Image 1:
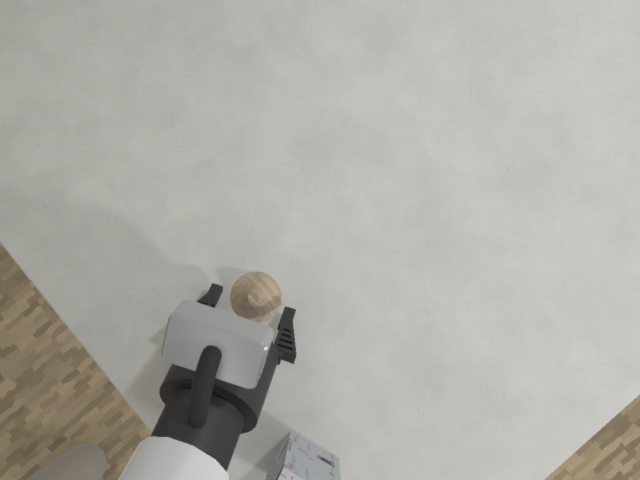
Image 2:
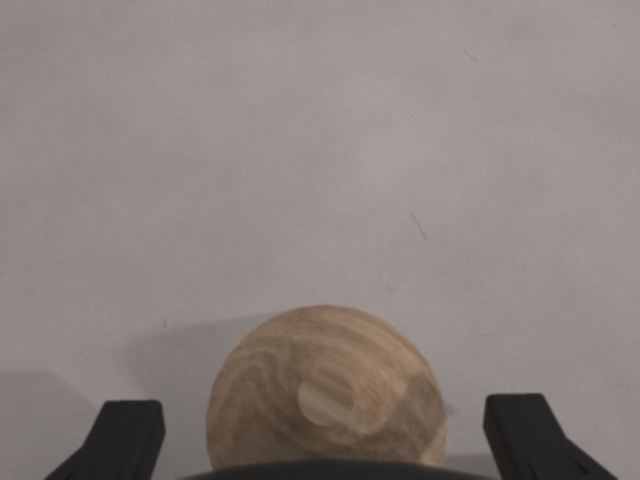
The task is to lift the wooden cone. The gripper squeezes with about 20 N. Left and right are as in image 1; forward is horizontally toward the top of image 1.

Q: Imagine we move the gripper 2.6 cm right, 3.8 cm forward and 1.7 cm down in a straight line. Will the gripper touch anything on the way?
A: Yes
